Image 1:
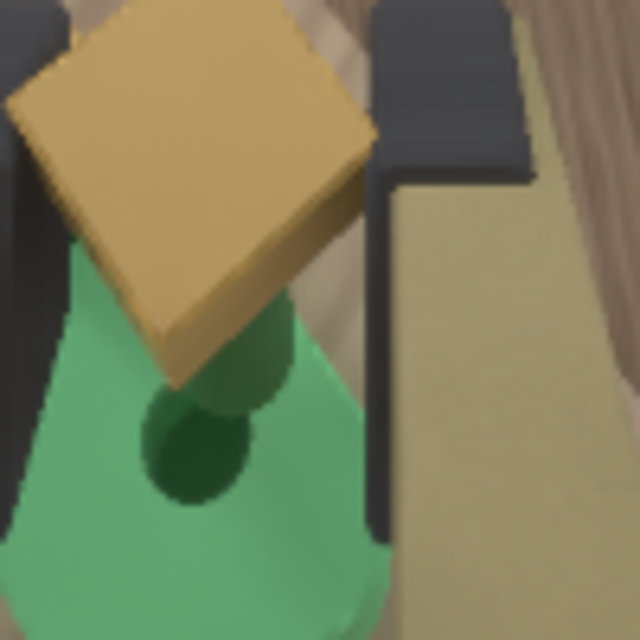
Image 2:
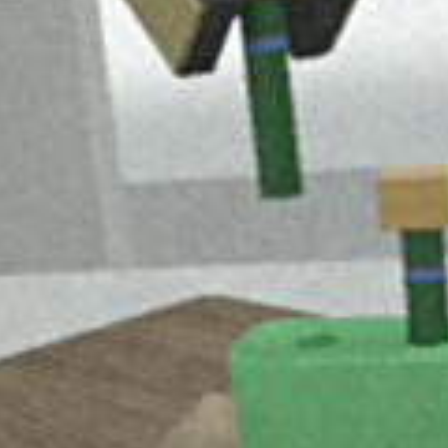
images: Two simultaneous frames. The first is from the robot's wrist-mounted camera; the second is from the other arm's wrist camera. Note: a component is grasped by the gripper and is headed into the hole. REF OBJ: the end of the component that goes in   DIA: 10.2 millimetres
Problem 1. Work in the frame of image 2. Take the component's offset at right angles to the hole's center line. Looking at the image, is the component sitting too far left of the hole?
Yes
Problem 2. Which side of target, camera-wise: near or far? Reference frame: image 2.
Near.
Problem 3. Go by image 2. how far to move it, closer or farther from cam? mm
farther, 3.7 mm
